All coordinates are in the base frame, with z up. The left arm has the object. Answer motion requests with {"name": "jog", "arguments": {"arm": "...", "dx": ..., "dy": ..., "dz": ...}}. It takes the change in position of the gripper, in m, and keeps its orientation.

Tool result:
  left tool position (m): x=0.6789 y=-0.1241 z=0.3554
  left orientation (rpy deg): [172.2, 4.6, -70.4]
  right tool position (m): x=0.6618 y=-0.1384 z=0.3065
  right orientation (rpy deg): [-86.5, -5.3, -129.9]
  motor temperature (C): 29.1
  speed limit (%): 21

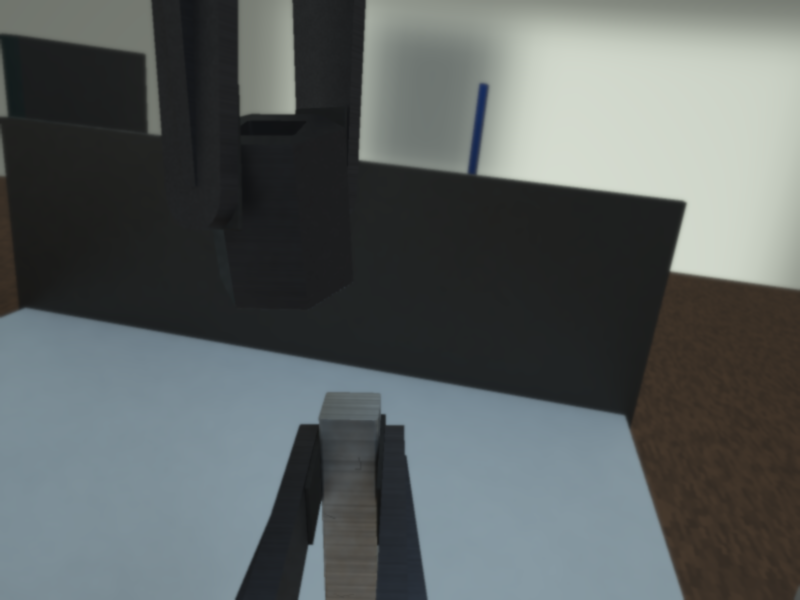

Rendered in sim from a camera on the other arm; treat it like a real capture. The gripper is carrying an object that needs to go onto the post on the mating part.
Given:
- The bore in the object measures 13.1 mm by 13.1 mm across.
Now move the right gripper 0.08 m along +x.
{"name": "jog", "arguments": {"arm": "right", "dx": 0.0800, "dy": 0.0000, "dz": 0.0000}}
